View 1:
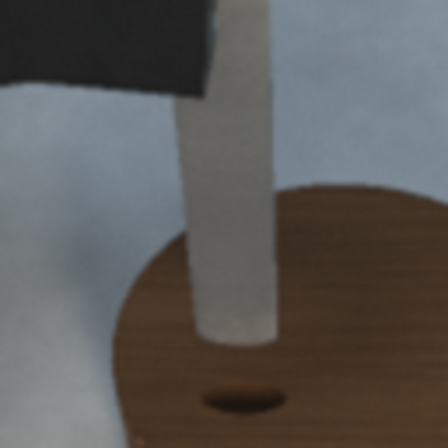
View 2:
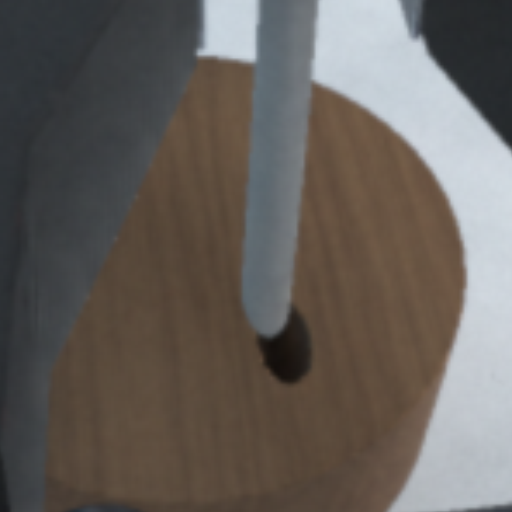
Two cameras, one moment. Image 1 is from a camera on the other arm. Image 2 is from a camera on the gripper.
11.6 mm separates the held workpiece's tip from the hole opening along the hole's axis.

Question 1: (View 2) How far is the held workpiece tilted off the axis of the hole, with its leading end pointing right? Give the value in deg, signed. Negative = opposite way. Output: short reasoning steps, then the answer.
Leading end at [265, 298]
30 mm back along its center line: [277, 142]
If it were straight, that would be at [280, 143]
The difference has a component of 3.0 px left
At about 8.86 px/mm, that's 3.0 / 8.86 = 0.3 mm
Its tail end leans asin(0.3 / 30) = 1° that way, so its leading end points right
=> +1
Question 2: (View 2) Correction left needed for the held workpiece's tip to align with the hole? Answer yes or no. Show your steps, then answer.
Leading end at [265, 298], hole at [283, 339]
Gap along the axis ≈ 11.6 mm
Pushed straight in, it lands at [259, 346]
Its miss has a component of 23.1 px left
Scale that way ≈ 7.42 px/mm
Offset = 23.1 / 7.42 = 3.1 mm
=> no
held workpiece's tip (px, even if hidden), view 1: [236, 334]
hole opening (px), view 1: [243, 397]
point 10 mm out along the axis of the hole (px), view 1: [240, 356]
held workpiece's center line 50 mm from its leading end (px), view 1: [219, 52]
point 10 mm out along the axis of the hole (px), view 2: [289, 298]
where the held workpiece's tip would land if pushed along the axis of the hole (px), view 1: [240, 382]
